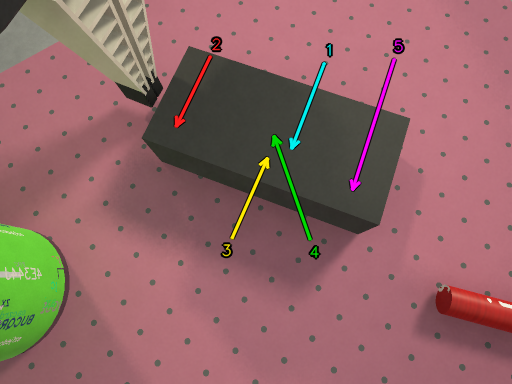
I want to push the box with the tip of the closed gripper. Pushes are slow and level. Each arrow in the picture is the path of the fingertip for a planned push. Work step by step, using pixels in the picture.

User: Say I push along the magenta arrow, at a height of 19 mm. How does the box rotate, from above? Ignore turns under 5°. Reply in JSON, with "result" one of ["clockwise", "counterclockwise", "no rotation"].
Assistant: Center of mass: [274, 141]
Path: [394, 59] to [352, 189]
Looking along the push, its line passes 52 mm left of the center of mass.
Pushing on the left turns it clockwise.
Answer: {"result": "clockwise"}
